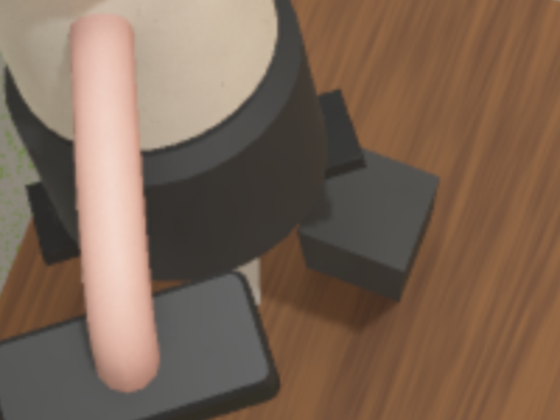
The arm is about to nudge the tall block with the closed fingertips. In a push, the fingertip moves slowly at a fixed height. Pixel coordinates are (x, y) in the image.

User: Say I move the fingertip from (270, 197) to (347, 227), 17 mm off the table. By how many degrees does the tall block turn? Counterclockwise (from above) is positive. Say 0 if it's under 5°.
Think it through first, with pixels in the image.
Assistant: In the image, it goes mostly right.
The center of mass is at (368, 224). Projected to the push's height, it's at (368, 235).
The push's line passes through the center of mass.
Pushing right, through the center of mass, slides it with almost no turn.
Answer: 0
